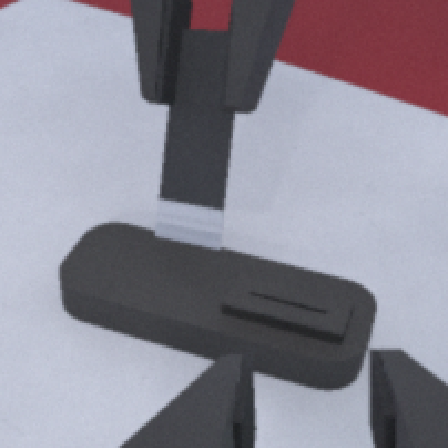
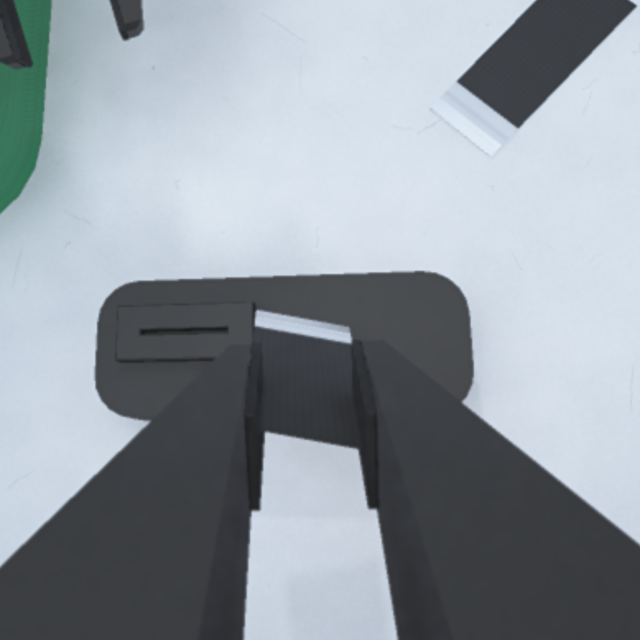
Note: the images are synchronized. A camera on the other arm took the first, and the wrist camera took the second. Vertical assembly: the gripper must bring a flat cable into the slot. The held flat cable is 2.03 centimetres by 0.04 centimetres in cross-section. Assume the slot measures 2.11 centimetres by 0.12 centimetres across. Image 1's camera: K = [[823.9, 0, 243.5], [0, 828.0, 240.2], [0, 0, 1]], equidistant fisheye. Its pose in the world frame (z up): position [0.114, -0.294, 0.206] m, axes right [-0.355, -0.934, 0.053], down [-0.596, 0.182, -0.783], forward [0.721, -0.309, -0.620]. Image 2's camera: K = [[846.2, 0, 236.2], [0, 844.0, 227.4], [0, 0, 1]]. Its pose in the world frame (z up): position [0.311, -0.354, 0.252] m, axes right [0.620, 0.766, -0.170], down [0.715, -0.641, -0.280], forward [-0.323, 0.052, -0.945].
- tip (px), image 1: [186, 242]
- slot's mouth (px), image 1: [288, 302]
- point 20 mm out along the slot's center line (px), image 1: [295, 242]
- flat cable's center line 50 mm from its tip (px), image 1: [207, 51]
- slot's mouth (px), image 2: [183, 330]
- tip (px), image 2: [302, 319]
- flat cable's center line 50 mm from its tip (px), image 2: [307, 422]
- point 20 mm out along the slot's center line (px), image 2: [162, 315]
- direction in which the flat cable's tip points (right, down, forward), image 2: [0.06, -0.22, 0.97]
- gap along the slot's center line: 11.2 mm
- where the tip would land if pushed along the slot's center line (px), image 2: [307, 328]
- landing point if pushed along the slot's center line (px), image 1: [186, 275]
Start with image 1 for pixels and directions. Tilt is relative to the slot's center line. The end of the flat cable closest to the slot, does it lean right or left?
It leans left.
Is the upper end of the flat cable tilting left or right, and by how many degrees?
Right, 3 degrees
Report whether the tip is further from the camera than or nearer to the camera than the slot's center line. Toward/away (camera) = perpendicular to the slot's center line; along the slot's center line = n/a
further
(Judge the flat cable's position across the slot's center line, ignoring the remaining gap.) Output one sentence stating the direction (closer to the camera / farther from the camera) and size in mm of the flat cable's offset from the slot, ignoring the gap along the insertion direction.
The flat cable is 8.3 mm farther from the camera.
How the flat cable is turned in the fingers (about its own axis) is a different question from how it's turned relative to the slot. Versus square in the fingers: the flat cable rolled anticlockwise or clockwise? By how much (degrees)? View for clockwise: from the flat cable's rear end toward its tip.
clockwise, 13°
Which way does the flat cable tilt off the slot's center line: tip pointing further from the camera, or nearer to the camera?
nearer
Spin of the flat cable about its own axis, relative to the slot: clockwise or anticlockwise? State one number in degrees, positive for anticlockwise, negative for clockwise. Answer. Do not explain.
-13
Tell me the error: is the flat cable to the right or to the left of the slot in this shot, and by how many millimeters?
To the left, 27.8 millimeters
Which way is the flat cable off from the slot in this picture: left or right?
left
